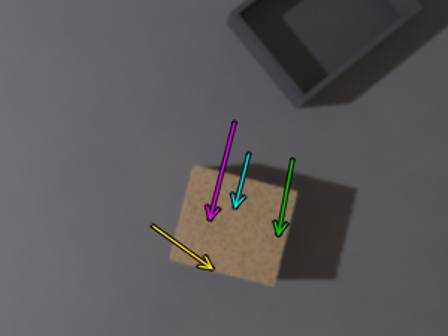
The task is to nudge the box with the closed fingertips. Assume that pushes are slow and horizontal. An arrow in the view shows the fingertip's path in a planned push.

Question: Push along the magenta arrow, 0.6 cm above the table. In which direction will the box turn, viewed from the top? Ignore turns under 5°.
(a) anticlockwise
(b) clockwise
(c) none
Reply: a

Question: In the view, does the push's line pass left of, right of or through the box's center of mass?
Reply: Left of it

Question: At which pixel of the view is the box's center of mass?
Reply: (231, 224)

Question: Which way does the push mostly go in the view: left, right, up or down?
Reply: down

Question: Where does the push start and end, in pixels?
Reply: From (234, 122) to (209, 219)
